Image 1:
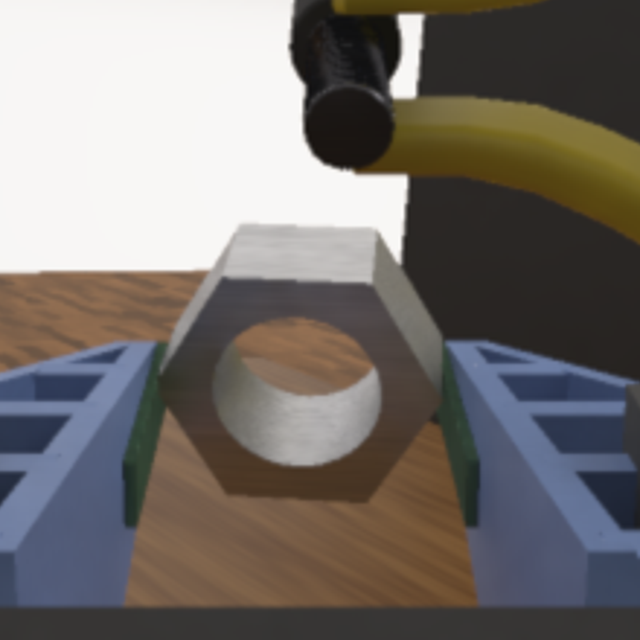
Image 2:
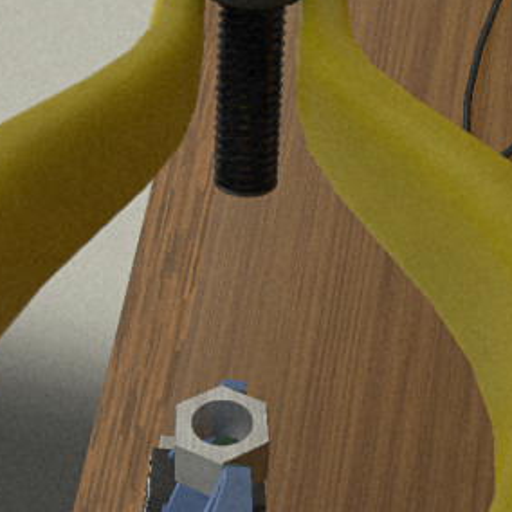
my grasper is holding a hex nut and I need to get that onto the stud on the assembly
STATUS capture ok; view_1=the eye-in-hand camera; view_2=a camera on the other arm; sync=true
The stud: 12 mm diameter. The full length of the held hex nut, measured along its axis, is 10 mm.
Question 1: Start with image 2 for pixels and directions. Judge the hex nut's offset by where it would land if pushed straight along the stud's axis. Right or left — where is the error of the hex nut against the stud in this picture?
Left
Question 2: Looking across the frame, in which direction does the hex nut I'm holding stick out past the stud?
To the left.
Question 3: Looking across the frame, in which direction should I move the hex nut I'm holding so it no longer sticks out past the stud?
To the right.
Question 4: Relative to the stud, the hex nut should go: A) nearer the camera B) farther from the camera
A
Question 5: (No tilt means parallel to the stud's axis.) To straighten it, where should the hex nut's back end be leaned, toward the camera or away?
It should be leaned toward the camera.
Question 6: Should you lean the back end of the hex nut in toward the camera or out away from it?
toward
